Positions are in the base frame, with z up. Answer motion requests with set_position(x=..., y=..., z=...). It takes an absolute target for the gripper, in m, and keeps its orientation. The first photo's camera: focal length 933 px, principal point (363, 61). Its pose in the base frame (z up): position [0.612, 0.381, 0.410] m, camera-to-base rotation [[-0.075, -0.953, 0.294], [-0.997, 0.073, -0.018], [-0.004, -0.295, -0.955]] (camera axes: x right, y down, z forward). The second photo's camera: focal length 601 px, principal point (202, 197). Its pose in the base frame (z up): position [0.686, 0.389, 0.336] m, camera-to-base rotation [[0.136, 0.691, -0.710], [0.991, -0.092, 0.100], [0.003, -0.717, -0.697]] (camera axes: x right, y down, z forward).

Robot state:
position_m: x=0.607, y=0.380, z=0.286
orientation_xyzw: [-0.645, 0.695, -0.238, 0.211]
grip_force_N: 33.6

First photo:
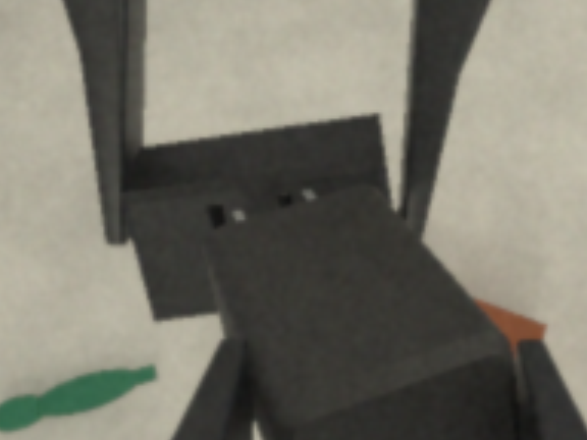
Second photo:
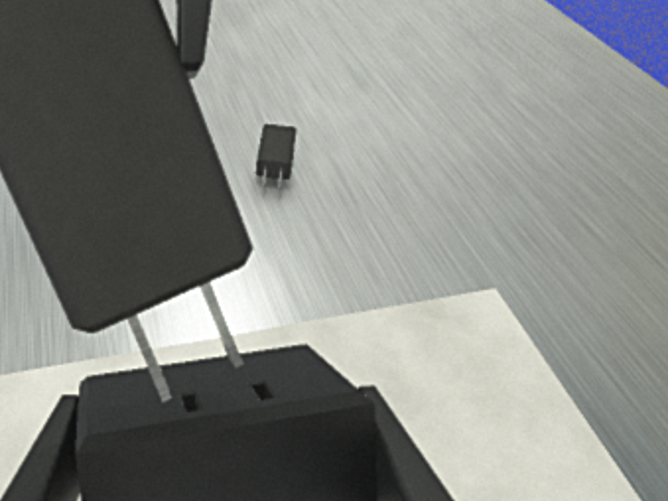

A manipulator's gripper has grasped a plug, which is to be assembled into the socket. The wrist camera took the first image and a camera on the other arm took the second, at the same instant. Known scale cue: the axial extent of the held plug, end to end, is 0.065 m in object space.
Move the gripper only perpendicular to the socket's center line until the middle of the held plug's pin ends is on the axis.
set_position(x=0.604, y=0.384, z=0.284)
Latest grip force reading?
33.6 N
